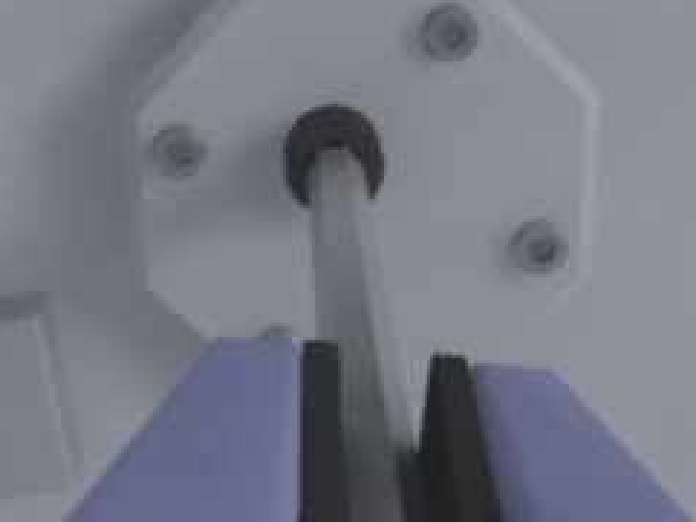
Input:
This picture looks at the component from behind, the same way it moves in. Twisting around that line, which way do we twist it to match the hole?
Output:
Counterclockwise.
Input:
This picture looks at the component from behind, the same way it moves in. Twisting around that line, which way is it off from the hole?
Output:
Clockwise.
